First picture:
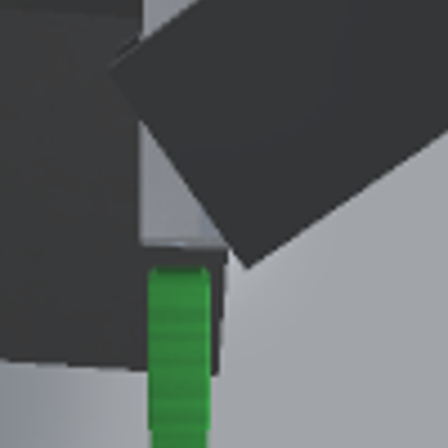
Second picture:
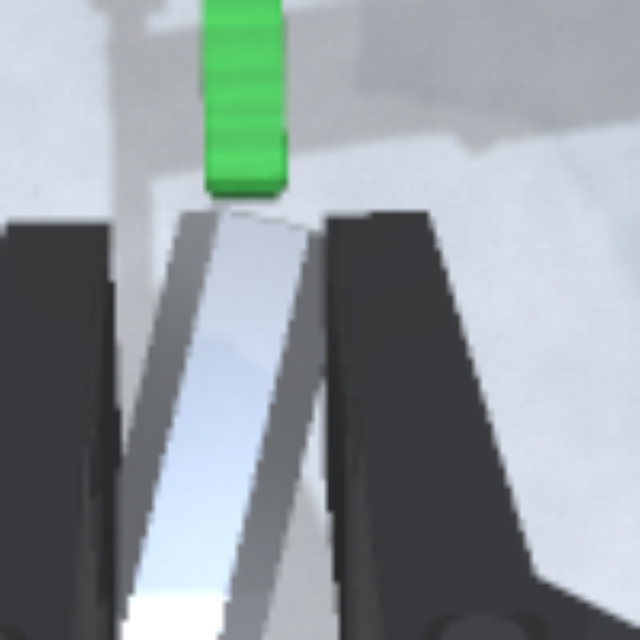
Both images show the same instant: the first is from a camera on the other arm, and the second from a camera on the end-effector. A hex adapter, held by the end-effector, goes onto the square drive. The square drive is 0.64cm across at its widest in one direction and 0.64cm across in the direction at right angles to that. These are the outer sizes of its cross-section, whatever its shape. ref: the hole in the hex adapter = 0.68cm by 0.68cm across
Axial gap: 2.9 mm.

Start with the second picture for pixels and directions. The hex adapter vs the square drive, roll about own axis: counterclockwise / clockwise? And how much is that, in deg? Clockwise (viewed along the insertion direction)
Clockwise, 30°
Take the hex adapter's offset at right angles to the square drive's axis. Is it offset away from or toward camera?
Toward
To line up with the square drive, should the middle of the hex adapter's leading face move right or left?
Left
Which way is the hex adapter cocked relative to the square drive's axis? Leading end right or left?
Right
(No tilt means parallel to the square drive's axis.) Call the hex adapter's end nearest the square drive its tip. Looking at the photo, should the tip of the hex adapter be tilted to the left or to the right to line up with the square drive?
To the left.
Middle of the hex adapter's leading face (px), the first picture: [198, 243]
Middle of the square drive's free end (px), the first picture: [179, 270]
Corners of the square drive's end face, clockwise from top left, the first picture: [154, 265], [204, 265], [205, 275], [153, 275]
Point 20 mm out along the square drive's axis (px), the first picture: [179, 66]
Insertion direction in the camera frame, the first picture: [0.00, 0.93, 0.37]
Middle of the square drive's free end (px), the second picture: [246, 197]
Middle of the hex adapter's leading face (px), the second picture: [265, 230]
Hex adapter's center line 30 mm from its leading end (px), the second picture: [178, 611]
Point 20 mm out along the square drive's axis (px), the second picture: [253, 452]
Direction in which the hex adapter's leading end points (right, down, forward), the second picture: [0.22, -0.97, 0.10]
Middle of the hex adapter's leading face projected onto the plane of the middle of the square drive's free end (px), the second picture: [264, 192]
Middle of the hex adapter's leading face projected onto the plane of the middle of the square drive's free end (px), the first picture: [198, 272]
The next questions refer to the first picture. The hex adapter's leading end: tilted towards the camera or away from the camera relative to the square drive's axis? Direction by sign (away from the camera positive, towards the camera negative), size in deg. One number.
-14
